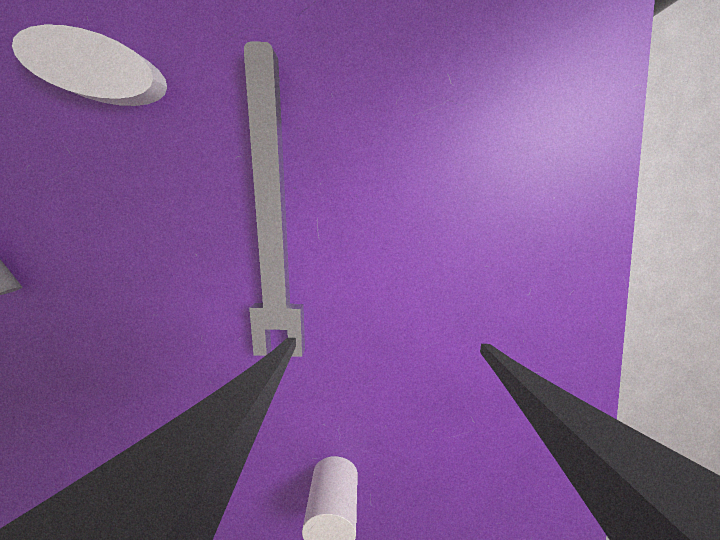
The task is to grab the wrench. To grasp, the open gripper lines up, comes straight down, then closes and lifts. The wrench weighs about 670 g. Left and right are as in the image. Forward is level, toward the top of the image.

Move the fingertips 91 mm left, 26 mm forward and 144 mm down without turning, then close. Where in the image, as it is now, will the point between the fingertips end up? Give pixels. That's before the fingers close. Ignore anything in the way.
(272, 235)

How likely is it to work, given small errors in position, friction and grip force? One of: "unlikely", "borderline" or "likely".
likely
